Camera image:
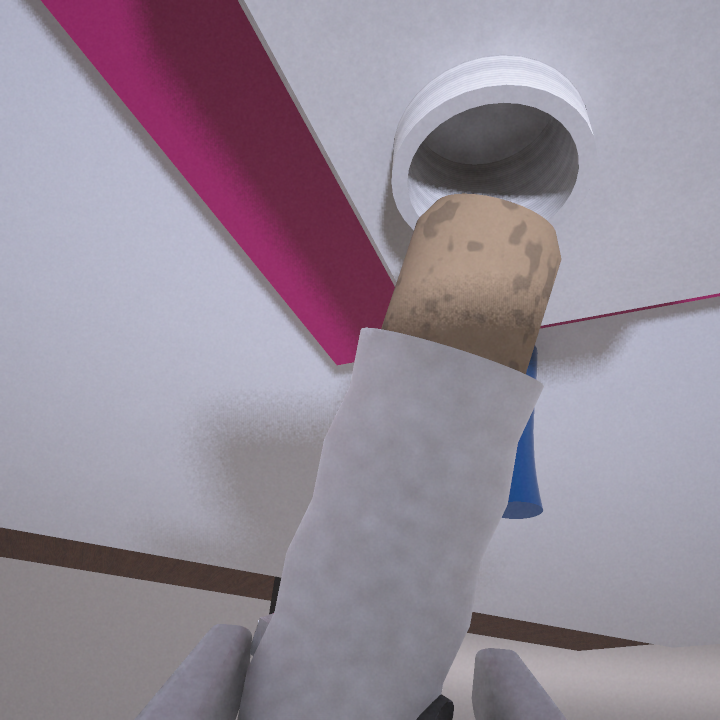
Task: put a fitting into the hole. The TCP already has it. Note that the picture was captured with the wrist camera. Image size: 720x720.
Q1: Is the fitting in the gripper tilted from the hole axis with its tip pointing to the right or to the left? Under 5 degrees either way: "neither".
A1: Right

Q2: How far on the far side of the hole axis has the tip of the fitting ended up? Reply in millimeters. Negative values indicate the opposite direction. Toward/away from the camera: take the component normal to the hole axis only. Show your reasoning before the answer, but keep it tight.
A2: Tip at [493, 223], hole at [490, 181]
Gap along the axis ≈ 4.1 mm
Pushed straight in, it lands at [491, 199]
Its miss has a component of 17.9 px further from the camera
Scale that way ≈ 6.8 px/mm
Offset = 17.9 / 6.8 = 2.6 mm
=> 2.6

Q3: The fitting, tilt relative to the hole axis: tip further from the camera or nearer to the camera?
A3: Nearer

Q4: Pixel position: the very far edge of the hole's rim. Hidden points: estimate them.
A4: [496, 242]

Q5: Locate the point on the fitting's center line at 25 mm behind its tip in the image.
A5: [426, 428]

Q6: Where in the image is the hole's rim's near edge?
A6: [483, 105]

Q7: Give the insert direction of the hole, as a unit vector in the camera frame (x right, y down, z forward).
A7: [0.07, -0.82, 0.56]

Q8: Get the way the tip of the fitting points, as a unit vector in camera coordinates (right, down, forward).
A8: [0.32, -0.95, 0.06]

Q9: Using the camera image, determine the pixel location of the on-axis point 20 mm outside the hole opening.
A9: [503, 315]

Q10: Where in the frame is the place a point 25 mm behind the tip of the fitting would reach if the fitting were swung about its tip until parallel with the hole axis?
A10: [511, 413]

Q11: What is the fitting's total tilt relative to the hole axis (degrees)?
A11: 33 degrees
